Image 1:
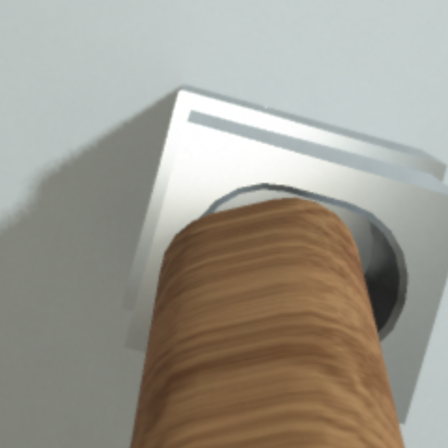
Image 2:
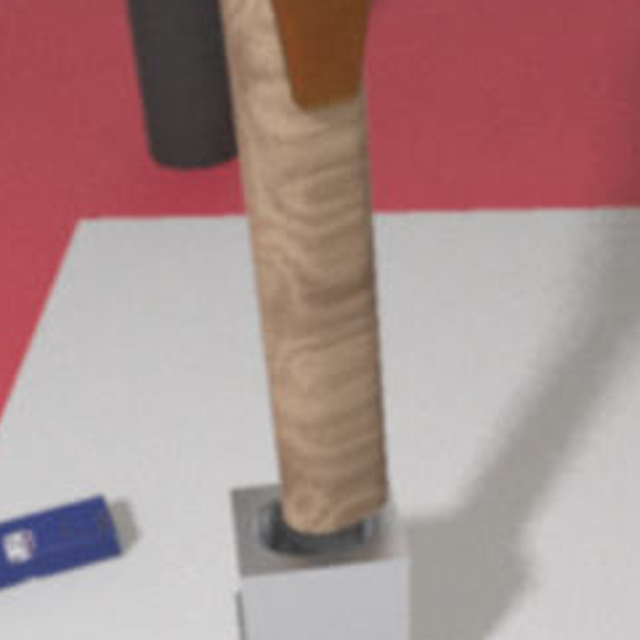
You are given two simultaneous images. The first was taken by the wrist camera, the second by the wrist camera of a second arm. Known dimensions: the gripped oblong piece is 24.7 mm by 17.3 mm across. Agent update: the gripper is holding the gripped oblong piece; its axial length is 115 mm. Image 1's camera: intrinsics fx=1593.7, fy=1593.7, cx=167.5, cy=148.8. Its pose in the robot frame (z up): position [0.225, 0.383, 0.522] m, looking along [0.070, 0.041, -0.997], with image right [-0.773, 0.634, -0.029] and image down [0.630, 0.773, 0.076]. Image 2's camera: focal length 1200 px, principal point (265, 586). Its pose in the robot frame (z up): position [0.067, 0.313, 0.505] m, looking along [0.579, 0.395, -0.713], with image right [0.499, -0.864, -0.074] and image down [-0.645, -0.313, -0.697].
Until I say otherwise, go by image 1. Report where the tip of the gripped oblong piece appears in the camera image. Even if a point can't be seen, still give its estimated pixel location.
(259, 272)

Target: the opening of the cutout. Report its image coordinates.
(295, 274)

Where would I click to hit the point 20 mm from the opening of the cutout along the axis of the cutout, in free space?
(304, 301)

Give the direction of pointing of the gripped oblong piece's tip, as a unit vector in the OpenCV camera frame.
[0.05, -0.23, 0.97]

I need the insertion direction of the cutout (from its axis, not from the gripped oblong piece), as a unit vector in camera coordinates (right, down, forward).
[0.03, -0.08, 1.00]

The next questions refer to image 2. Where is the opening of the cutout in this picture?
(316, 522)

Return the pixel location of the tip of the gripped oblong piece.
(336, 503)

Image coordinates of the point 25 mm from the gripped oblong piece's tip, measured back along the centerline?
(327, 403)

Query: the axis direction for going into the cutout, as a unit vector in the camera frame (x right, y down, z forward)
[0.07, 0.70, 0.71]

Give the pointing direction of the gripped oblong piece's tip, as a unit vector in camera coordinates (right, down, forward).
[0.11, 0.80, 0.60]

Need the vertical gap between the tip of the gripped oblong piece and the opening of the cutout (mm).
4

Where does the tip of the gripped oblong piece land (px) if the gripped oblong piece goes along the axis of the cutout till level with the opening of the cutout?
(337, 518)

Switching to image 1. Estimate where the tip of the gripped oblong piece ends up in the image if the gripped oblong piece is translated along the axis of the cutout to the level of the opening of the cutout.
(258, 267)

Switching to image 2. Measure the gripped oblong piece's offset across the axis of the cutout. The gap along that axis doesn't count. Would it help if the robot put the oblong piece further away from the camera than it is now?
No

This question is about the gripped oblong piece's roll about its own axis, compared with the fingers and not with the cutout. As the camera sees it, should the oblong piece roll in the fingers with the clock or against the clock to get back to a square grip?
with the clock

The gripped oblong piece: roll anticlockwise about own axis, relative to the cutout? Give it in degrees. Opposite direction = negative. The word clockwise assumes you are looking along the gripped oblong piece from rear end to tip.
29

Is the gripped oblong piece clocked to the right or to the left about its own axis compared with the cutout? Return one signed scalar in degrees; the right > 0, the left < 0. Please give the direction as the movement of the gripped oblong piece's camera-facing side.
29

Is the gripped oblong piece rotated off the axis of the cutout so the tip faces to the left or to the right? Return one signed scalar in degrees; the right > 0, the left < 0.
2

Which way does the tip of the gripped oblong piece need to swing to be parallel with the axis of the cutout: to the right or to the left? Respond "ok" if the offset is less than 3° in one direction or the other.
ok

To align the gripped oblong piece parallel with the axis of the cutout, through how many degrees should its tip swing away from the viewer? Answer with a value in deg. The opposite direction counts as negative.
9

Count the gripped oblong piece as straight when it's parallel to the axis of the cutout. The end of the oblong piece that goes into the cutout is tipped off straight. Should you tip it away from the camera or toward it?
away
